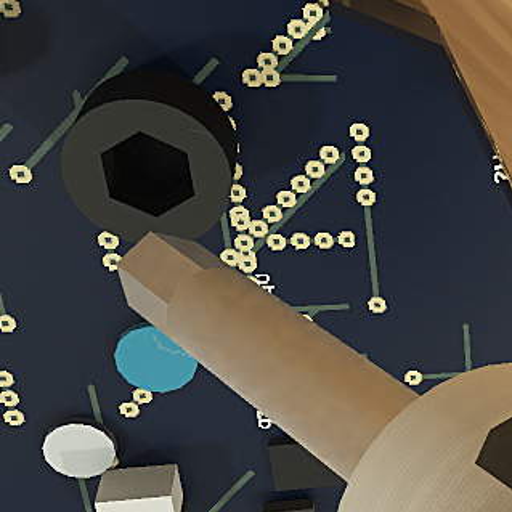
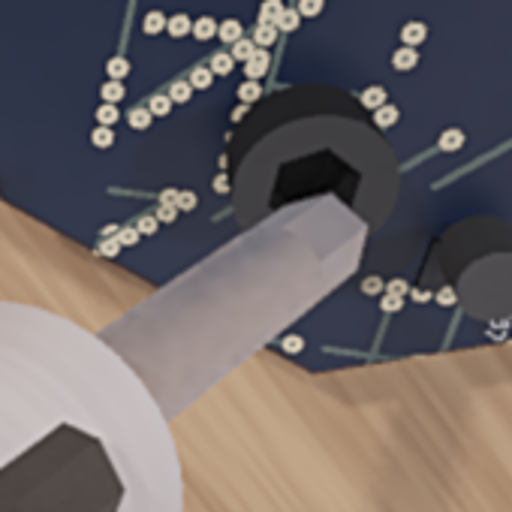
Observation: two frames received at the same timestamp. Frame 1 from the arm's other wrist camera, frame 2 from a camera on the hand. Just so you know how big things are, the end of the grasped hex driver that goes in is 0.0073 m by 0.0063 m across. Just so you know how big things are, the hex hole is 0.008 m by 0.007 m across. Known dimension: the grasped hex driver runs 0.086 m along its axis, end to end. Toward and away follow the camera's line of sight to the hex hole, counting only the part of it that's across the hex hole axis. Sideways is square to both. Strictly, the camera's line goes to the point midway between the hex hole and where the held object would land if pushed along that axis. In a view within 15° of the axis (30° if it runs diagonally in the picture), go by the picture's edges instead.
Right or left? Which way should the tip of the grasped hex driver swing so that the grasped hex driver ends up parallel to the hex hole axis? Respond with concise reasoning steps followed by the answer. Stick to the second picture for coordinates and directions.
Tip at [322, 236]
30 mm back along its center line: [144, 368]
If it were straight, that would be at [390, 430]
The difference has a component of 211.2 px left
At about 17.45 px/mm, that's 211.2 / 17.45 = 12.1 mm
Its back end leans asin(12.1 / 30) = 24° that way, so its tip points right
Answer: Left

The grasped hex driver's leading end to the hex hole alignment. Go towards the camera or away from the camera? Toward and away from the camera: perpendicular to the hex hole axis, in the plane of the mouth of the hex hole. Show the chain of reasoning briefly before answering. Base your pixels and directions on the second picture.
The second picture: tip at [322, 236], hex hole at [314, 190]
The first picture: tip at [160, 271], hex hole at [148, 175]
Let g be the gap along the axis, d the offset away from the second picture's camera, and s the offset to the right in the second picture
s ≈ -0.6 mm
In the second picture it looks 3.6 mm out along the axis: 0.38 g + 0.92 d + 0.01 s = 3.6
In the first picture it looks 7.0 mm out along the axis: 0.35 g - 0.51 d + 0.78 s = 7.0
Solving: g = 16.9 mm, d = -3.1 mm
Answer: Away

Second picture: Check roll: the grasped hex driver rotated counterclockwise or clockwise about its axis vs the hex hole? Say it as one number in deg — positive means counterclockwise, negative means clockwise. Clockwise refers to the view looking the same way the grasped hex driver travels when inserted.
4

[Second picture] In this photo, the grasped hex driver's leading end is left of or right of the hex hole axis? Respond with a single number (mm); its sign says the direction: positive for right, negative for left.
-0.6

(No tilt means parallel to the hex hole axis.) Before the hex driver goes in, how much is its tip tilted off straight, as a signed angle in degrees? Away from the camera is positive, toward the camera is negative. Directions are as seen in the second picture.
+15°

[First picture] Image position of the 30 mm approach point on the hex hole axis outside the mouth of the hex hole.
[101, 316]

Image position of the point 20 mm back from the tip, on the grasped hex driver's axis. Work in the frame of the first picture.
[279, 360]

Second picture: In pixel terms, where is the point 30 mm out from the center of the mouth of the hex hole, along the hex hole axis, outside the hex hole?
[370, 342]

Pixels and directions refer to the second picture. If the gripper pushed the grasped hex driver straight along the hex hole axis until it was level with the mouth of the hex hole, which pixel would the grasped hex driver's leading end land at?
[296, 162]

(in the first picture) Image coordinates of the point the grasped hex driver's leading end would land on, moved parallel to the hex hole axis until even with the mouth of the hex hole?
[179, 198]

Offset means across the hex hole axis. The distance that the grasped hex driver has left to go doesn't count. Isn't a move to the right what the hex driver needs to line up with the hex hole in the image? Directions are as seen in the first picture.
No

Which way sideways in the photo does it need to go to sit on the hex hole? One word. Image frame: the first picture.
left

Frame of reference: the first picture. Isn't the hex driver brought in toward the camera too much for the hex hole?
No
